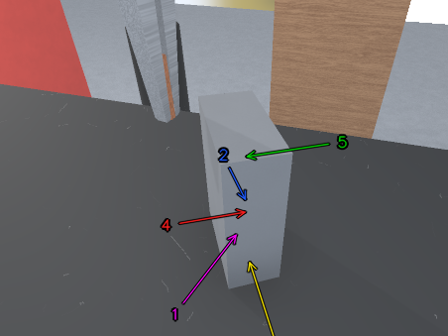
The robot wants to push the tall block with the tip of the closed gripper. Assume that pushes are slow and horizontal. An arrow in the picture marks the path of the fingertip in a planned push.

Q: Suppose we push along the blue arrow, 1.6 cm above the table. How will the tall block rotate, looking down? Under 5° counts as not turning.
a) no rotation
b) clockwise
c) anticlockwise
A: b
